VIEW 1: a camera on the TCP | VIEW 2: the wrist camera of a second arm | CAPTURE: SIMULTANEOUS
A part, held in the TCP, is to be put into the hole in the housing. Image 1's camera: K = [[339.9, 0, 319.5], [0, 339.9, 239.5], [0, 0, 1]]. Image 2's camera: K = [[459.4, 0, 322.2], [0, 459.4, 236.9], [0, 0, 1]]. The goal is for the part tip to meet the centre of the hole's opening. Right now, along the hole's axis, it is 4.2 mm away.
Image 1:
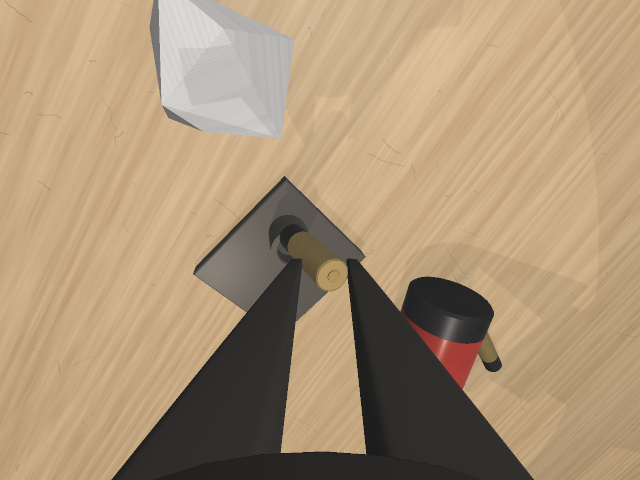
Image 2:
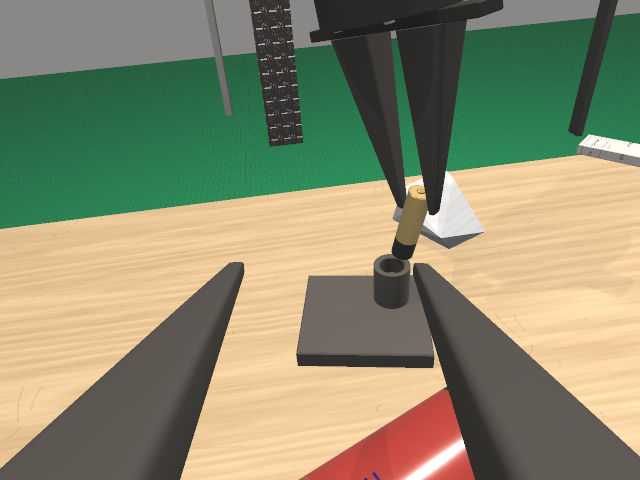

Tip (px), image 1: (292, 236)
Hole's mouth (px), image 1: (292, 251)
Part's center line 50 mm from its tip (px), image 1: (332, 275)
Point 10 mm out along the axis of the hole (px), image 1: (294, 258)
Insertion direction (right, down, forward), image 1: [-0.18, -0.37, 0.91]
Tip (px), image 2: (401, 252)
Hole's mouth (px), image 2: (391, 264)
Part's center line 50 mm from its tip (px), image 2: (420, 191)
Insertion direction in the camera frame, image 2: [0.07, 0.82, 0.56]
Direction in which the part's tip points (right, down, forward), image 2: [-0.10, 0.73, 0.67]
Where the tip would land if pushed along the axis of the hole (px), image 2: (401, 257)
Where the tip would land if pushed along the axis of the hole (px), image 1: (291, 233)
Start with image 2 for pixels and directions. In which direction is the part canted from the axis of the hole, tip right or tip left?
Left
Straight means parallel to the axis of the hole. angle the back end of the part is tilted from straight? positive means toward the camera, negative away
+6.6°
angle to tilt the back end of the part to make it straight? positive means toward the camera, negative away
-6.6°
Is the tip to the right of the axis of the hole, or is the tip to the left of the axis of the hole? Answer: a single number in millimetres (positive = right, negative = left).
+6.2
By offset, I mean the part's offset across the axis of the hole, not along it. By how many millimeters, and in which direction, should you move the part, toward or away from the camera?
7.9 mm toward the camera
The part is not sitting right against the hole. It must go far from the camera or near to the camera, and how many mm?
Near to the camera, by 7.9 mm.
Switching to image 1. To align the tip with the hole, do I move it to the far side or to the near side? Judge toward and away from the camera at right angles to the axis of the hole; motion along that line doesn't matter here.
Far side
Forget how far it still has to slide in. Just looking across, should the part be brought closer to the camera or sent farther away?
farther away
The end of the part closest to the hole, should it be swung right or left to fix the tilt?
It should be swung right.
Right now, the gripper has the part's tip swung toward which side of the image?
Left
